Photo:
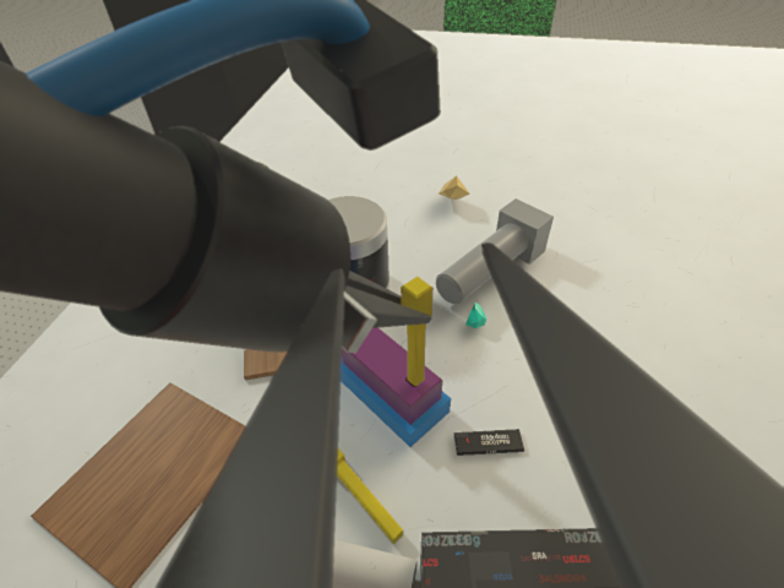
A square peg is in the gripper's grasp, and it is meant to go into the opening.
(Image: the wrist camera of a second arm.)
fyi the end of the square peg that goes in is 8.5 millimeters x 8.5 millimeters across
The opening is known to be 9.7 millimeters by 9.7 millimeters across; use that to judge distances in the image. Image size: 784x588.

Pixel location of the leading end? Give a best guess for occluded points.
(415, 379)
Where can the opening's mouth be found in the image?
(414, 379)
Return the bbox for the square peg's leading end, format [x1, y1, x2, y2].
[407, 372, 424, 386]
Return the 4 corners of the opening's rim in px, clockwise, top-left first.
(403, 379), (414, 370), (425, 379), (414, 388)
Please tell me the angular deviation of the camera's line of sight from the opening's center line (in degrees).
35
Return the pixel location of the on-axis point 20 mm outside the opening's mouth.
(414, 360)
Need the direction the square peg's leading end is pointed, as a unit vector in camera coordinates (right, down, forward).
[0.03, 0.70, 0.71]
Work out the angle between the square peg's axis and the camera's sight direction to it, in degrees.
35
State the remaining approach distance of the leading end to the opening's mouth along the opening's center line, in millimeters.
5 mm
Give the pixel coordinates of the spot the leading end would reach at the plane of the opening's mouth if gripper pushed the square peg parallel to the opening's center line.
(415, 383)
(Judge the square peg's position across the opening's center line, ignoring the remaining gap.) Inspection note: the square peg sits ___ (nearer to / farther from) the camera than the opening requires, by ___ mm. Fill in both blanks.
Nearer to, 3 mm
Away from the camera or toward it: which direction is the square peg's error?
Toward the camera.
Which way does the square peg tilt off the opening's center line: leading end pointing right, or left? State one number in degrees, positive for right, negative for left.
0
